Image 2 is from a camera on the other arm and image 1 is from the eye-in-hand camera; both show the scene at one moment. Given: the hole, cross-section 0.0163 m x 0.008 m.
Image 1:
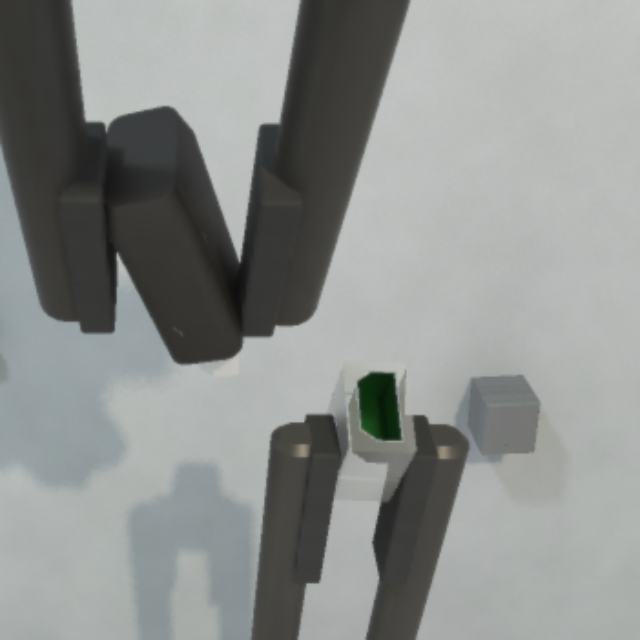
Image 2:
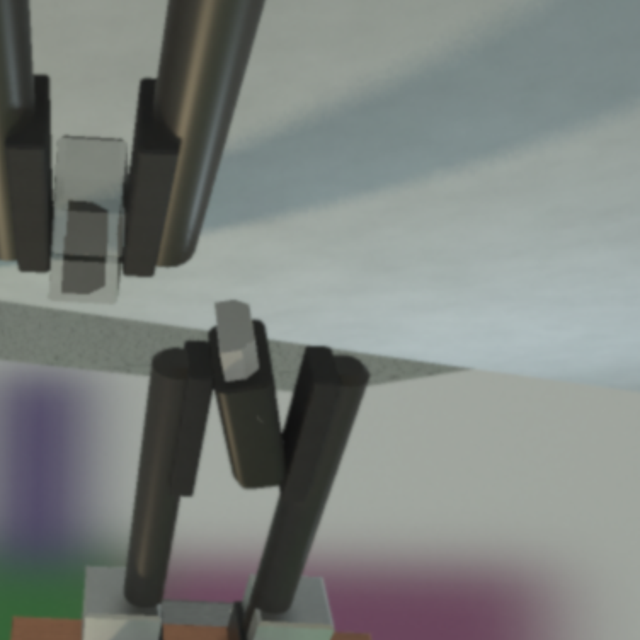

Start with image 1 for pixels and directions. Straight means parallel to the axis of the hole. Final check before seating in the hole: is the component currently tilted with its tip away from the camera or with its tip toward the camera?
It is tilted with its tip 6° away from the camera.
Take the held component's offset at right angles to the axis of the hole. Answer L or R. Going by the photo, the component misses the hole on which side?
L
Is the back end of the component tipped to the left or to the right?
left
